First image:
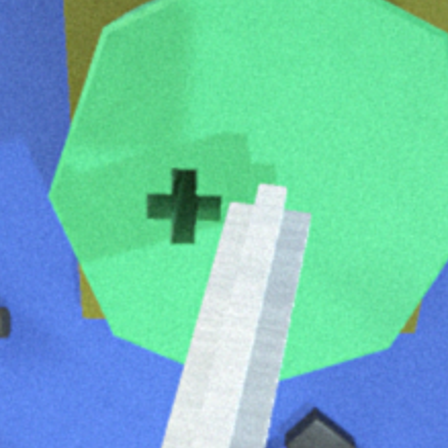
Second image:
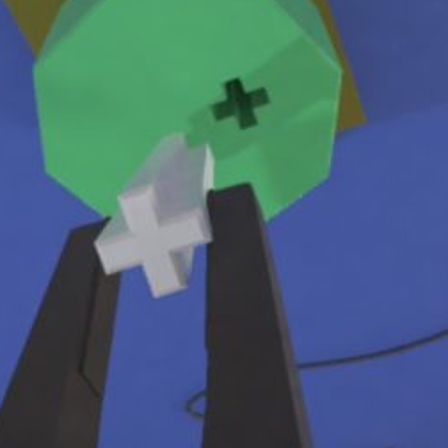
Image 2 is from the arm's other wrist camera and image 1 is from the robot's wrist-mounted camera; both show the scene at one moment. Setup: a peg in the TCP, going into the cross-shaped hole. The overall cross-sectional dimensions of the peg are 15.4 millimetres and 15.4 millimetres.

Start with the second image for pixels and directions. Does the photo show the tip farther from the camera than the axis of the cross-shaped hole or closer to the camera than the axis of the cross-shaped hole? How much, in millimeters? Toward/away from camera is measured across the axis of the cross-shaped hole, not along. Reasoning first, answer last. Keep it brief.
The second image: tip at (182, 161), cross-shaped hole at (239, 104)
The first image: tip at (270, 214), cross-shaped hole at (183, 207)
Let g be the gap along the axis, d the offset away from the second image's camera, and s the offset to the right in the second image
s ≈ -15.6 mm
In the second image it looks 13.3 mm out along the axis: 0.5 g + 0.86 d + 0.07 s = 13.3
In the first image it looks -2.9 mm out along the axis: 0.29 g - 0.95 d - 0.11 s = -2.9
Solving: g = 13.4 mm, d = 8.9 mm
=> 8.9 mm farther
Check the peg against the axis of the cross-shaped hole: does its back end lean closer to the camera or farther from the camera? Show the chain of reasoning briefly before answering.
Tip at (182, 161)
50 mm back along its center line: (170, 194)
If it were straight, that would be at (177, 298)
The difference has a component of 86.5 px closer to the camera
At about 3.78 px/mm, that's 86.5 / 3.78 = 22.9 mm
Its back end leans asin(22.9 / 50) = 27° that way, so its tip points farther from the camera
=> Closer
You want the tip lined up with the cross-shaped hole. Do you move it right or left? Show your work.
Tip at (182, 161), cross-shaped hole at (239, 104)
Gap along the axis ≈ 13.2 mm
Pushed straight in, it lands at (183, 134)
Its miss has a component of 56.8 px left
Scale that way ≈ 3.65 px/mm
Offset = 56.8 / 3.65 = 15.6 mm
=> Right
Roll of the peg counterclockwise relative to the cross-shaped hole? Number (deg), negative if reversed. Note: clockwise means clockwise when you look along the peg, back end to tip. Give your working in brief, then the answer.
Across its tip, its midline runs from (158, 169) to (207, 152)
Matched to the cross-shaped hole, that would run from (158, 170) to (207, 151)
So it's rolled about 2° clockwise
=> -2
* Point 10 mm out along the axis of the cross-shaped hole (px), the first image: (179, 222)
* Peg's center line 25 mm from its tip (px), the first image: (246, 313)
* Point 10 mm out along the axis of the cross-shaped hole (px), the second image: (241, 123)
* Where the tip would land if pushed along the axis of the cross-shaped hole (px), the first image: (269, 195)
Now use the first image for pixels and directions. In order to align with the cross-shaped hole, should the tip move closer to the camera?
No
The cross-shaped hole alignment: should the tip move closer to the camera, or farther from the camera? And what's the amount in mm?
4.0 mm farther
